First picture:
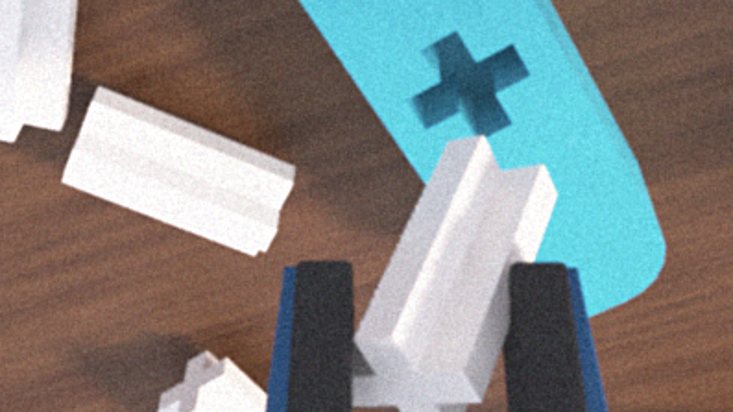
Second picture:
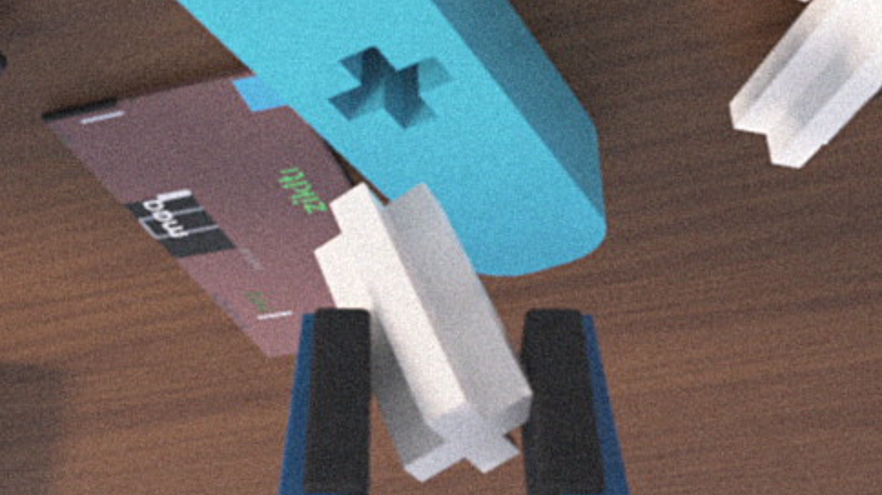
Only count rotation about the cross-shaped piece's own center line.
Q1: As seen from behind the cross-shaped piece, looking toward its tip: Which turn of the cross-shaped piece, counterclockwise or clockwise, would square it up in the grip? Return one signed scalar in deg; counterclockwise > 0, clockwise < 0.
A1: -28
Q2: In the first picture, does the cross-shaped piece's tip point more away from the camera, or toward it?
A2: away
